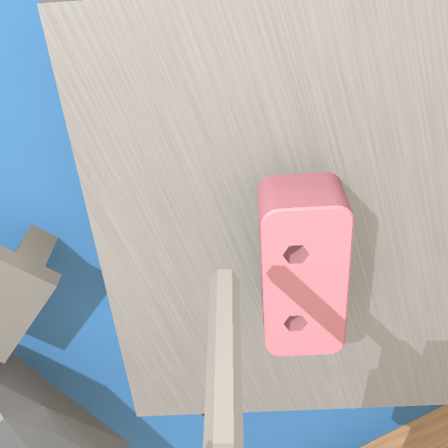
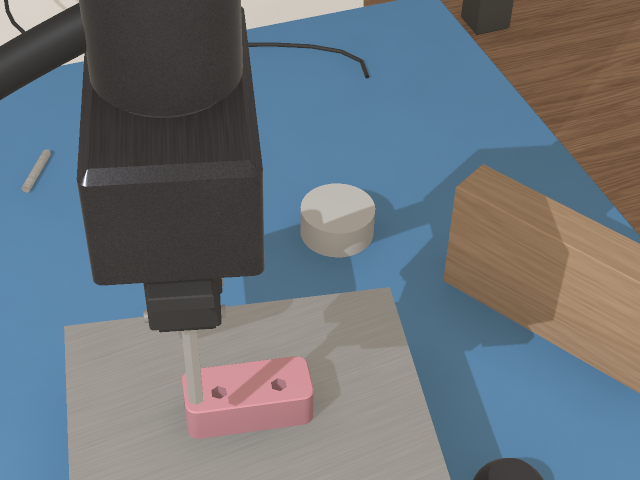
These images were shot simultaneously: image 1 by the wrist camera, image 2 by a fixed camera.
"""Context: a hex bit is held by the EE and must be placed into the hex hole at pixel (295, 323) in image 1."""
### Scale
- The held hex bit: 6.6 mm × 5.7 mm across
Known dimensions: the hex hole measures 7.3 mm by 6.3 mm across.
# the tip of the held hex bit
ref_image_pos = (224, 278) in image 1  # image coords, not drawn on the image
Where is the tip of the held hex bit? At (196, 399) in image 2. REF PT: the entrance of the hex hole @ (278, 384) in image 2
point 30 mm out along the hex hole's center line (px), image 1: (308, 411)
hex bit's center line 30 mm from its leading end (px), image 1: (223, 385)
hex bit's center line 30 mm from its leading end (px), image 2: (191, 350)
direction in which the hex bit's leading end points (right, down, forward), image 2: [-0.02, 0.73, 0.69]
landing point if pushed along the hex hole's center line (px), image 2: (198, 430)
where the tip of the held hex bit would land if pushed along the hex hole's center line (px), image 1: (224, 226)

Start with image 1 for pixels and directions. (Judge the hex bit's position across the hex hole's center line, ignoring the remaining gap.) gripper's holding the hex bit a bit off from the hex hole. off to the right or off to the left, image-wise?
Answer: to the left

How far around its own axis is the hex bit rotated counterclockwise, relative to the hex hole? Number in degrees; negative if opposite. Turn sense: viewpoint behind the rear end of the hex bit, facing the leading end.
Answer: -4.1

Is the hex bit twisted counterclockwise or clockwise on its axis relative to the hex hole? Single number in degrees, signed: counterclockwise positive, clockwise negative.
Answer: -4.1

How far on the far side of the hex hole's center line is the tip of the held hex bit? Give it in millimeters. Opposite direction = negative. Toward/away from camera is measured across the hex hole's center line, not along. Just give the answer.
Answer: -37.2

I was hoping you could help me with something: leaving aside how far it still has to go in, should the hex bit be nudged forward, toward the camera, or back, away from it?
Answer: back

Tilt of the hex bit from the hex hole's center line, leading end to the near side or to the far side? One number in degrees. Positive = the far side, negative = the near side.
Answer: 0.5

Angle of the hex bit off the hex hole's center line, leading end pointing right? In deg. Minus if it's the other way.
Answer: 0.1
